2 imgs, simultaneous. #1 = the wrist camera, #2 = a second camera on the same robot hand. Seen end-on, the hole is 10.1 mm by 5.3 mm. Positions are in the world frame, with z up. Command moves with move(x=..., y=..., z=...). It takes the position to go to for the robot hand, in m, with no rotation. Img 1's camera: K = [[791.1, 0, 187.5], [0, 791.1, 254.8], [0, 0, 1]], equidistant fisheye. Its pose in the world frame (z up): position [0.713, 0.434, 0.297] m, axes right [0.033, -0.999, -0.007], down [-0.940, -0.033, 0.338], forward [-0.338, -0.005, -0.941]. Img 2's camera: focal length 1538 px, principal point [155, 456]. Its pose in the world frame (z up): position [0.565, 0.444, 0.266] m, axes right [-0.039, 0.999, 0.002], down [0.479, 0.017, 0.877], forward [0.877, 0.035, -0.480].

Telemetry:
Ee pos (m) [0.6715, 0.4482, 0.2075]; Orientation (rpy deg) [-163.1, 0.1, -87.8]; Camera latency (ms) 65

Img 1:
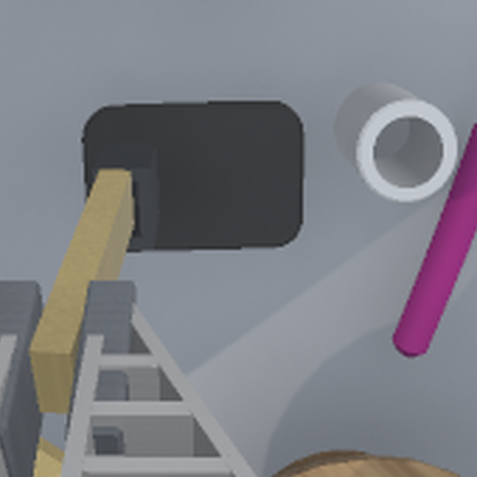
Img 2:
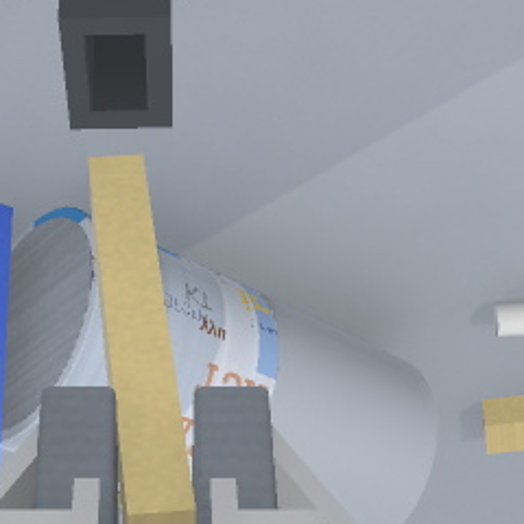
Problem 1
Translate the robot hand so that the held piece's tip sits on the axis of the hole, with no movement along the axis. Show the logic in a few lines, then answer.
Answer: Now at [0.6715, 0.4482, 0.2075]
Move by [-0.0053, -0.0001, 0.0000]
x: 0.6715 - 0.0053 = 0.6662
y: 0.4482 - 0.0001 = 0.4481
z: 0.2075 + 0.0000 = 0.2075
=> move(x=0.6662, y=0.4481, z=0.2075)
